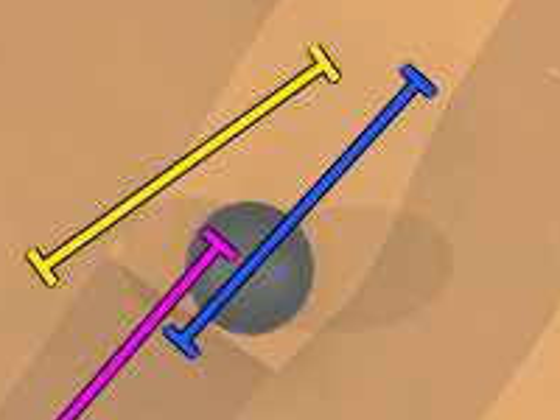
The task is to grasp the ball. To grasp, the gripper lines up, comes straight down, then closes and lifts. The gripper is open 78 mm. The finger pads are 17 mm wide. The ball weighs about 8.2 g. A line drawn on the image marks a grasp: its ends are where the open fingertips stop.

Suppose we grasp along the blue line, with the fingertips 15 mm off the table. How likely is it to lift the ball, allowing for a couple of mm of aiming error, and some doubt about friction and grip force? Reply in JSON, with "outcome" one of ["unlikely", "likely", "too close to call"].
{"outcome": "likely"}
